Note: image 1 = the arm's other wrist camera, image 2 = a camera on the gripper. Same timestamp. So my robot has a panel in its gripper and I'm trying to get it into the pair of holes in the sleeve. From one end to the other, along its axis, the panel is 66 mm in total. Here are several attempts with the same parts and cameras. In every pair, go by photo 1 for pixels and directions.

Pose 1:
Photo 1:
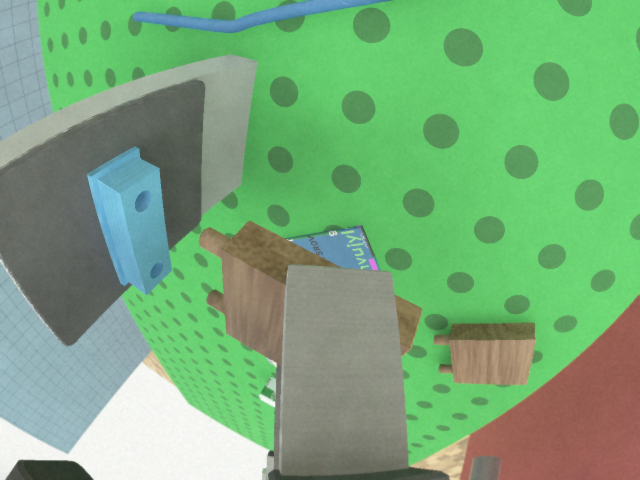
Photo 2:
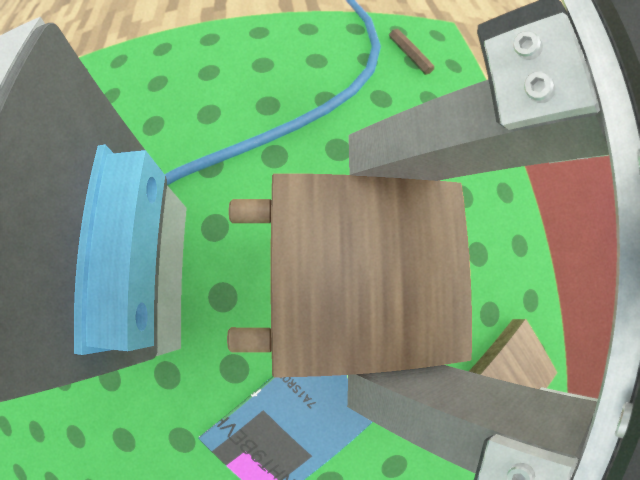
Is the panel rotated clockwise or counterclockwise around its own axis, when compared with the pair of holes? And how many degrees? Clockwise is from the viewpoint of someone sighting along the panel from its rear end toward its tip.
counterclockwise, 3 degrees

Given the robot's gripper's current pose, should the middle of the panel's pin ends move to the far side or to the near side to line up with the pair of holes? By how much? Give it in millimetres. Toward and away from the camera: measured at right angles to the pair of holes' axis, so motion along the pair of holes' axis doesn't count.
near side, 7.1 mm

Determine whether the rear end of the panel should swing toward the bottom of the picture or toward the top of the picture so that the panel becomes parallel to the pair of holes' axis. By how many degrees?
0 degrees

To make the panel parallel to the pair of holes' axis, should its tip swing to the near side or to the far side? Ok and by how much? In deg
0 degrees

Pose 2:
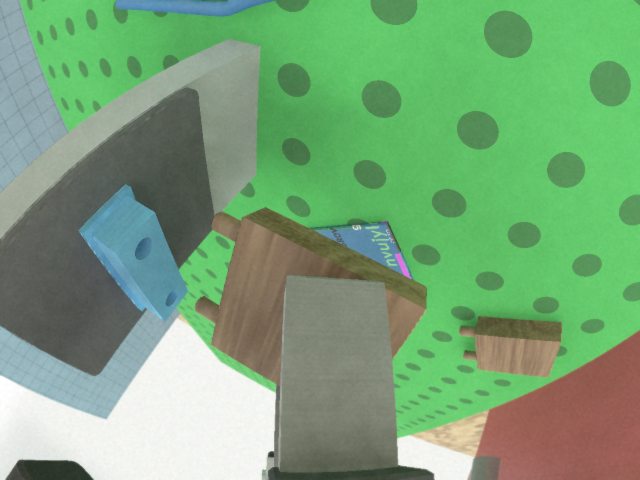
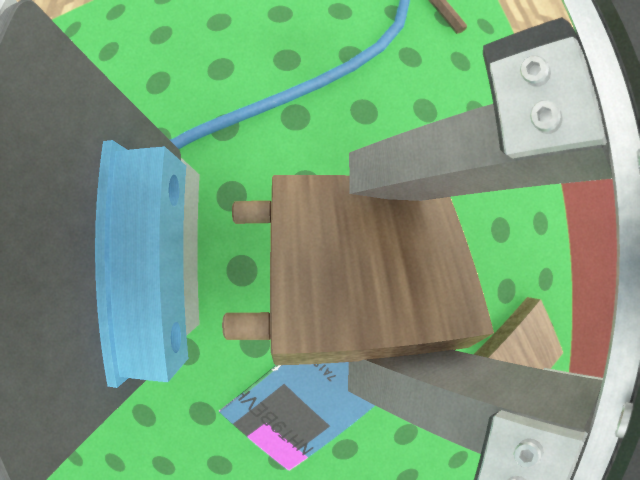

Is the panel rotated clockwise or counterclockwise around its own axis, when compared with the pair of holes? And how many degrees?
clockwise, 31 degrees

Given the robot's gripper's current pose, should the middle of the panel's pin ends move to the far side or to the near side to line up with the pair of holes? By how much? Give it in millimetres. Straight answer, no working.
near side, 4.1 mm

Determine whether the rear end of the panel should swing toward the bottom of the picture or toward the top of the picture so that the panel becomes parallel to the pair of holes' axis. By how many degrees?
0 degrees

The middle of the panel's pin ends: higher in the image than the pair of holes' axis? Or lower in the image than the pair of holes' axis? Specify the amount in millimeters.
higher, 12.0 mm

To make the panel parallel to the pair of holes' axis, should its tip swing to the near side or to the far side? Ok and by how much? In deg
near side, 1 degree
